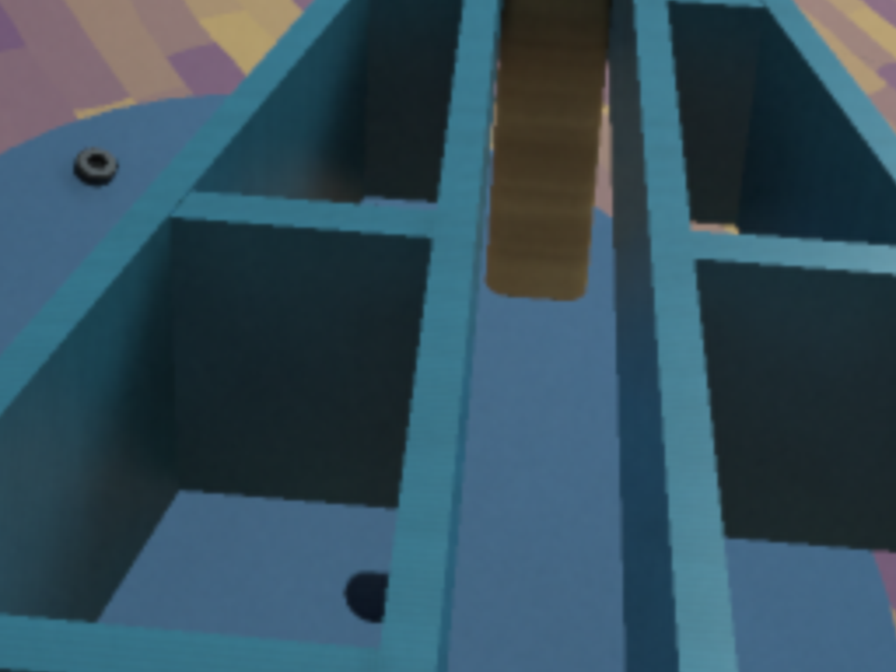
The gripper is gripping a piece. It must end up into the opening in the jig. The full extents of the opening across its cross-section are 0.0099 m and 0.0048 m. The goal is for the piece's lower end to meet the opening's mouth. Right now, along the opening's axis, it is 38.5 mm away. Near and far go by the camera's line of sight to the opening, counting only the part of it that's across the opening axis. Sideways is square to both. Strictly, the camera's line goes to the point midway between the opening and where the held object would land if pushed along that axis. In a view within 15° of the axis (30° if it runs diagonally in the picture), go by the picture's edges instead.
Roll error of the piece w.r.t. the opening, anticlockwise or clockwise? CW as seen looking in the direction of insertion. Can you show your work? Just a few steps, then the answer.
Across its tip, its midline runs from [485, 283] to [585, 291]
Matched to the opening, that would run from [486, 292] to [584, 282]
So it's rolled about 15° clockwise
So: Clockwise
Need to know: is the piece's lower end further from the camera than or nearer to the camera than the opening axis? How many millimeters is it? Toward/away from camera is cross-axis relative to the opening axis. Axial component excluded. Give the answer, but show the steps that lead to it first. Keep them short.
Tip at [535, 287], opening at [395, 598]
Gap along the axis ≈ 38.5 mm
Pushed straight in, it lands at [392, 565]
Its miss has a component of 25.3 px further from the camera
Scale that way ≈ 9.14 px/mm
Offset = 25.3 / 9.14 = 2.8 mm
So: 2.8 mm further
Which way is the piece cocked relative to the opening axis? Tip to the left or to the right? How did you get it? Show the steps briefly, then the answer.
Tip at [535, 287]
20 mm back along its center line: [550, 90]
If it were straight, that would be at [624, 114]
The difference has a component of 77.3 px to the left
At about 12.55 px/mm, that's 77.3 / 12.55 = 6.2 mm
Its top leans asin(6.2 / 20) = 18° that way, so its tip points to the right
So: Right
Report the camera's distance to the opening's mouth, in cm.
17.1 cm
